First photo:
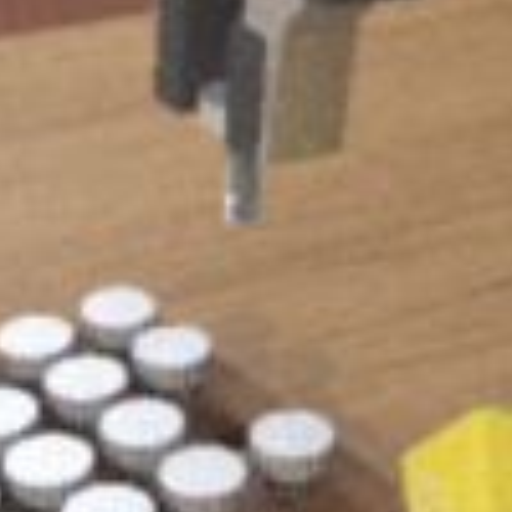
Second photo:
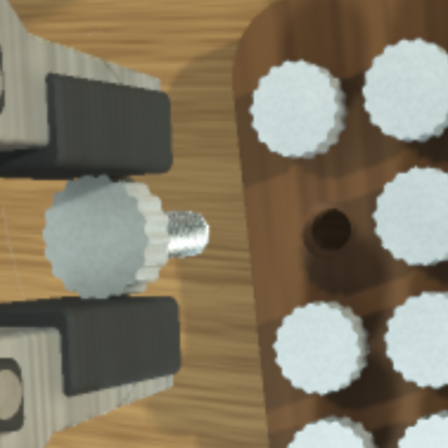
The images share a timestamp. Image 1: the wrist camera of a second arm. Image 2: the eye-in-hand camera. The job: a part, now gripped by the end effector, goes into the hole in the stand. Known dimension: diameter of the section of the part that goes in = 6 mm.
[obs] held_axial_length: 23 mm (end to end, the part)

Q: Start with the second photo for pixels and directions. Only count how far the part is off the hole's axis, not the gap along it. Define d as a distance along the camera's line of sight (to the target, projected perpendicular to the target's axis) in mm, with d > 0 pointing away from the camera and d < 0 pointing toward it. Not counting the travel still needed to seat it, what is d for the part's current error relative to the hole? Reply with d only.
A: 3
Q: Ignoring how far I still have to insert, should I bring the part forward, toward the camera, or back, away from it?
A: I should bring it forward.
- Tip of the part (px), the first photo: (241, 219)
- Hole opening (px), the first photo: (230, 436)
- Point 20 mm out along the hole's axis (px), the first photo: (228, 341)
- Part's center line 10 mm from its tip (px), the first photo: (242, 165)
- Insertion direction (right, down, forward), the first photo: [-0.01, 0.86, 0.50]
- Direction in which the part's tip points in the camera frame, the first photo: [-0.03, 0.88, 0.48]
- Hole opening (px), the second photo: (328, 229)
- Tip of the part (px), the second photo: (190, 233)
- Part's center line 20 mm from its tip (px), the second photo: (106, 237)
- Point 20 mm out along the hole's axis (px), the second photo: (280, 230)
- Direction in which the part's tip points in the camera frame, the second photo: [0.43, -0.15, 0.89]
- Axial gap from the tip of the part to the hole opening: 43 mm
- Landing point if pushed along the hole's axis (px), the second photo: (309, 231)
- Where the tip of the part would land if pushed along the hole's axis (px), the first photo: (245, 430)
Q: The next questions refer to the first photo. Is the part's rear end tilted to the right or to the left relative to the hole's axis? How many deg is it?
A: Right, 1.1°
